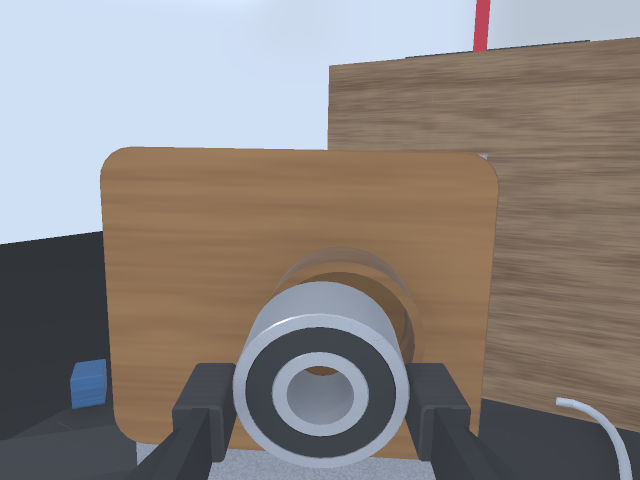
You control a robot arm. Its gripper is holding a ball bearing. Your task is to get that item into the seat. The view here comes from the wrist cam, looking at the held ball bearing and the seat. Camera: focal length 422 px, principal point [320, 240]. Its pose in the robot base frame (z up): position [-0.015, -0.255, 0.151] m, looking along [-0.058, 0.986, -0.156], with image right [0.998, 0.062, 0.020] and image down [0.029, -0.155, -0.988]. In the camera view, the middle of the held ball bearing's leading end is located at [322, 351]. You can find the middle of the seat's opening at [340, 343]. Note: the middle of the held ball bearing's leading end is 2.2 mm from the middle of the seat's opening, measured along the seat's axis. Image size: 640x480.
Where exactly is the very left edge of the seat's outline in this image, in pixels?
[267, 336]

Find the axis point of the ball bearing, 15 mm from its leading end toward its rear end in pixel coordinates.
[320, 386]

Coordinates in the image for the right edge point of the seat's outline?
[414, 351]

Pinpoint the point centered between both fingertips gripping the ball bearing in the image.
[320, 386]

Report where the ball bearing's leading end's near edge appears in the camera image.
[328, 281]

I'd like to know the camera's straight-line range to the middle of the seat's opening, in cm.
11.0 cm

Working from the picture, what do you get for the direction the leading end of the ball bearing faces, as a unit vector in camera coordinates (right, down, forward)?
[0.03, -0.26, 0.97]

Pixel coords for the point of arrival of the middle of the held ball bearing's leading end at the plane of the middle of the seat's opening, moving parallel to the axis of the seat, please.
[323, 347]

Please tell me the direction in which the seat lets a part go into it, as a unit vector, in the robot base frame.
[0.00, 1.00, 0.00]

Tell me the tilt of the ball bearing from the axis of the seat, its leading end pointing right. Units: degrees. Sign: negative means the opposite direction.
-2

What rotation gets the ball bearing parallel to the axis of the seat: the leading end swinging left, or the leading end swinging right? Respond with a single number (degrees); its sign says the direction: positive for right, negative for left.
2

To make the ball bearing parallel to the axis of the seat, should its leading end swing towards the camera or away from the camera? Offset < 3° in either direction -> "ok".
away

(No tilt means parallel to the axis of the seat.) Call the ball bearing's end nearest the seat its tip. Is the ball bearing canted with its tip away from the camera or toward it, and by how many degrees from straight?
Tip toward the camera, 6°

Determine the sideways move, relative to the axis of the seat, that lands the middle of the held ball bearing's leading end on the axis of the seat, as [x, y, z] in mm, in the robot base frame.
[4.3, 0.0, 1.1]

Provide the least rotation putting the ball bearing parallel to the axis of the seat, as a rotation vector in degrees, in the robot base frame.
[-6, 0, -2]

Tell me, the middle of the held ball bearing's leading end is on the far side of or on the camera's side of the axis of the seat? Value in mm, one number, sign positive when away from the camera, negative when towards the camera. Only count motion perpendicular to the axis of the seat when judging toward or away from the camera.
1

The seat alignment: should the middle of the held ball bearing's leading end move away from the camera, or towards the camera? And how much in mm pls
towards, 1 mm

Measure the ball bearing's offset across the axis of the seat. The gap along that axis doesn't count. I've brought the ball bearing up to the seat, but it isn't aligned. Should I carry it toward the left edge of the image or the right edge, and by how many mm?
The right edge, 4 mm

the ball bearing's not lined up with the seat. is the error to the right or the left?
to the left
